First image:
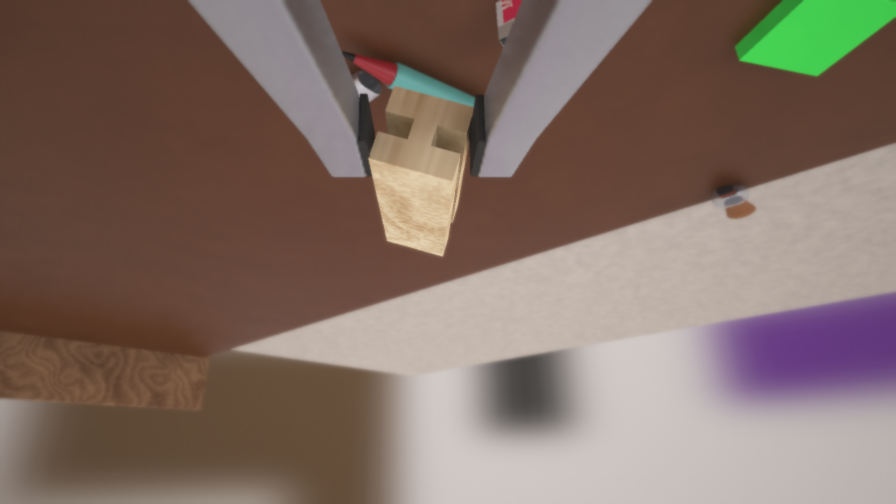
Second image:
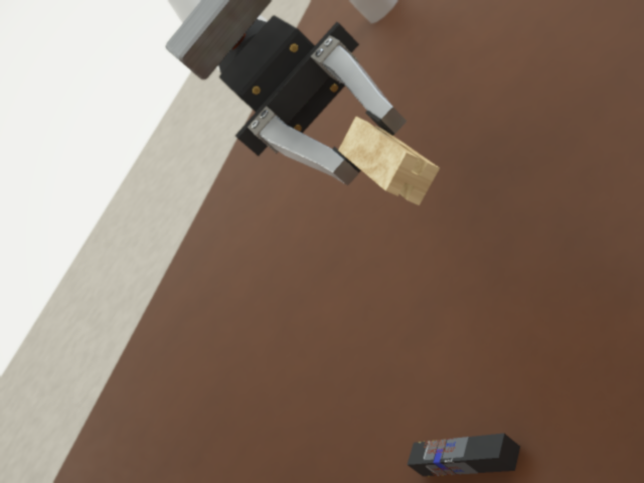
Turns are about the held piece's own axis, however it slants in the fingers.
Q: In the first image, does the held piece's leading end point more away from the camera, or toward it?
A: Away

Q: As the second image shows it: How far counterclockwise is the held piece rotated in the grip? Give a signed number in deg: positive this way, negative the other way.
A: 17
